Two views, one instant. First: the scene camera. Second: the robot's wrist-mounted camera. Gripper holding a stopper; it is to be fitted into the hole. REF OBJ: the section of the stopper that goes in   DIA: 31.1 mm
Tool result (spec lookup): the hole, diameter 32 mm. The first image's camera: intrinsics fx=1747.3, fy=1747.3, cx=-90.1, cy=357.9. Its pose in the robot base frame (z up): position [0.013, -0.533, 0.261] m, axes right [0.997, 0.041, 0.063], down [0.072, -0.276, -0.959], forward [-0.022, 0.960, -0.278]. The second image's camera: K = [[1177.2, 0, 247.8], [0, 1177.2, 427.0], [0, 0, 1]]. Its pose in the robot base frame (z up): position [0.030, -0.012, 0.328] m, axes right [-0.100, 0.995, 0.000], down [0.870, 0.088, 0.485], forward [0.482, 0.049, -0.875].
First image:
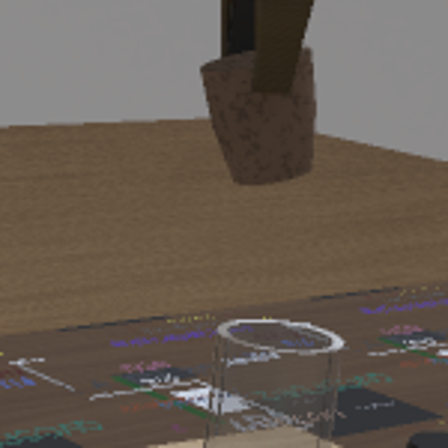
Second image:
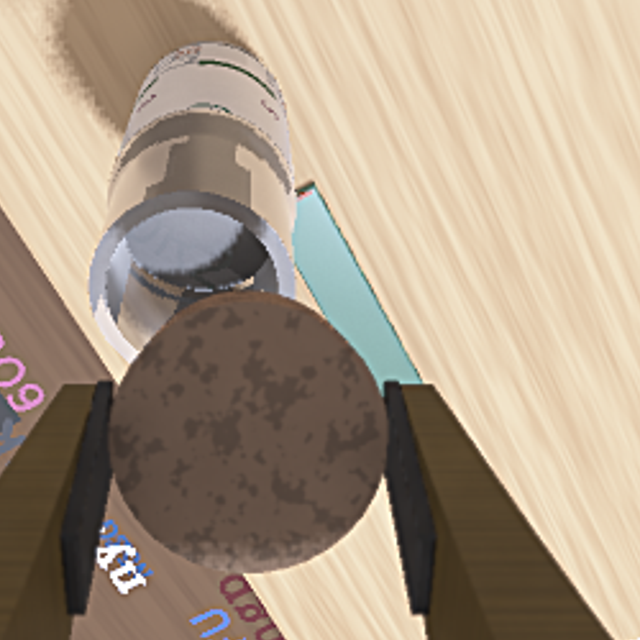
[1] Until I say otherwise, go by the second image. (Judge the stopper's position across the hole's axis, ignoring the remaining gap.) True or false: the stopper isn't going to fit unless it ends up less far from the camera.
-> False
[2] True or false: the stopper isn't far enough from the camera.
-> True
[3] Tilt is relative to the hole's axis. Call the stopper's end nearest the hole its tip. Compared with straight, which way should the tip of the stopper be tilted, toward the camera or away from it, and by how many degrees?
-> Toward the camera, 15°
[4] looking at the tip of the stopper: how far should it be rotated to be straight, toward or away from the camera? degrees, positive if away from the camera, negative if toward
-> -15°
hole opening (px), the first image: (280, 335)
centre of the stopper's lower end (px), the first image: (272, 174)
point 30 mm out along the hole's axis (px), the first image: (292, 239)
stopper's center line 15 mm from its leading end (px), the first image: (265, 126)
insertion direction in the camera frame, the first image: [-0.06, 0.96, 0.28]
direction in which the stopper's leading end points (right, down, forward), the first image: [0.20, 0.94, 0.28]
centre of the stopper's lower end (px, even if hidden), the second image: (246, 380)
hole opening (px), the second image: (192, 291)
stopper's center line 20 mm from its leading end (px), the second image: (247, 411)
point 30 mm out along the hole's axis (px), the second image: (184, 362)
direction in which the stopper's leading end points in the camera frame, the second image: [-0.01, -0.24, 0.97]
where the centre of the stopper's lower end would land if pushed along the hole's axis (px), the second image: (247, 262)
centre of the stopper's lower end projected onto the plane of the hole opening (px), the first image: (253, 326)
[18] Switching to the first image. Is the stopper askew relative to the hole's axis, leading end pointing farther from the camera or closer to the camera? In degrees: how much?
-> 4° farther
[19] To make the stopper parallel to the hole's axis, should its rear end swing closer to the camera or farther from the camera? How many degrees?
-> 4° farther
